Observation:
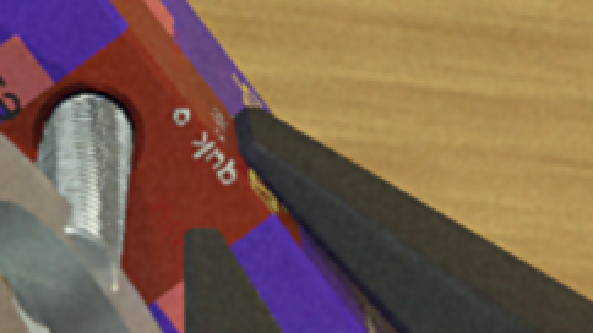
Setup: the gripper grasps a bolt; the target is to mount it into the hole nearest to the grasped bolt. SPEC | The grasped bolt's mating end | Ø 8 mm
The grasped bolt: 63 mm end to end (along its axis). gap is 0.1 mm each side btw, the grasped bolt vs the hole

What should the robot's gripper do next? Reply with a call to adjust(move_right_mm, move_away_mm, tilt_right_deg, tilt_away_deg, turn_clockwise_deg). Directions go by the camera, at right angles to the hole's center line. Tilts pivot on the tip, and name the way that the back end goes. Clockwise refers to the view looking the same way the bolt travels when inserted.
adjust(0.0, 0.0, 0, 0, 0)

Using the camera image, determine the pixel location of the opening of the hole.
(88,137)

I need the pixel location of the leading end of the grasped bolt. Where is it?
(88,137)

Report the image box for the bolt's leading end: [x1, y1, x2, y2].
[45, 95, 131, 179]

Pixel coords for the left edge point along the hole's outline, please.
(42,129)

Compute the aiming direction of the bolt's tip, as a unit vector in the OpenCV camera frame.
[0.01, -0.10, 1.00]

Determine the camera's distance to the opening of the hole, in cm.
17.8 cm

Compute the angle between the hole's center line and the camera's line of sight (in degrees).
17.5

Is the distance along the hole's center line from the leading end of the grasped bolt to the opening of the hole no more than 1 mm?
yes

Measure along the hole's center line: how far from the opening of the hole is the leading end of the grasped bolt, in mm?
0.1 mm

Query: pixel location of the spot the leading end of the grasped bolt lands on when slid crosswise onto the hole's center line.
(88,137)

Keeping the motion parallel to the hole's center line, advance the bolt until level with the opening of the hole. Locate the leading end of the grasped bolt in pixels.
(88,137)

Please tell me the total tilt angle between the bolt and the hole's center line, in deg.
0.0
